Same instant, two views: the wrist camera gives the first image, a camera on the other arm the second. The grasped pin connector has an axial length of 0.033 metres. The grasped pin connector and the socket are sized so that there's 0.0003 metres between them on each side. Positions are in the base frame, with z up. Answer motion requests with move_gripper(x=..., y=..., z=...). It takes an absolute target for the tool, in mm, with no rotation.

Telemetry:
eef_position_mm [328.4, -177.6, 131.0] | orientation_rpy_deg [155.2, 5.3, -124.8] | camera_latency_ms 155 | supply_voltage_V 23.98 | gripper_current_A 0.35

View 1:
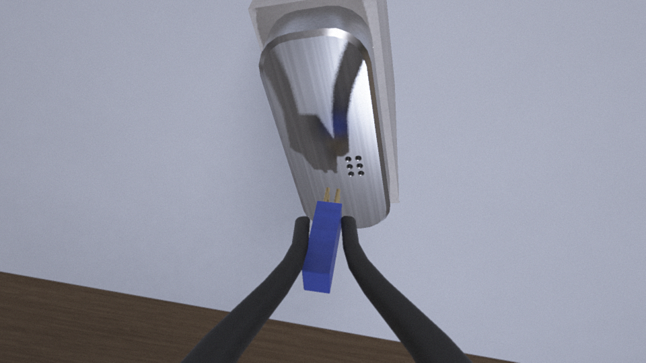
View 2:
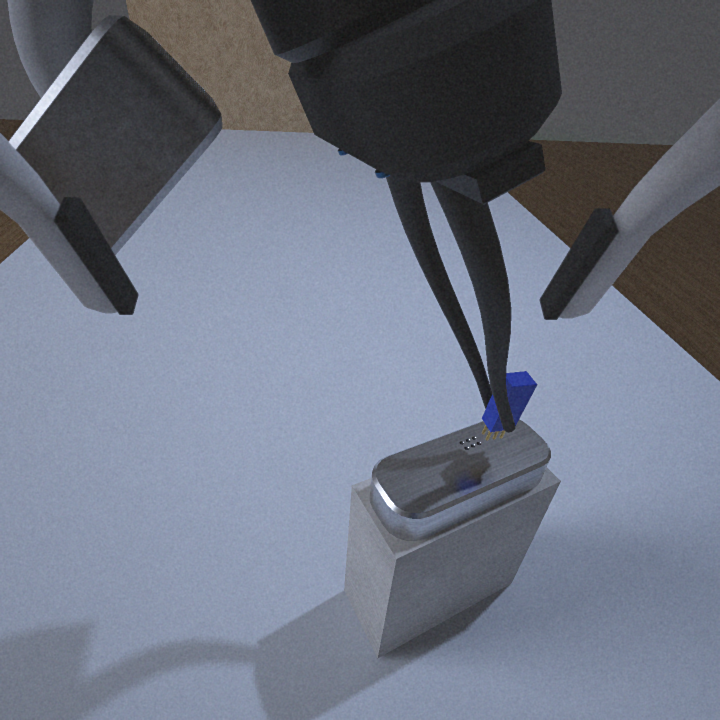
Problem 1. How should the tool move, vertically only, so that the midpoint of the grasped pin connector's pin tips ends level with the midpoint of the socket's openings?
move_gripper(x=328.4, y=-177.6, z=120.5)

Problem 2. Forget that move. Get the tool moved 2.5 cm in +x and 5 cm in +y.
move_gripper(x=353.4, y=-127.6, z=131.0)
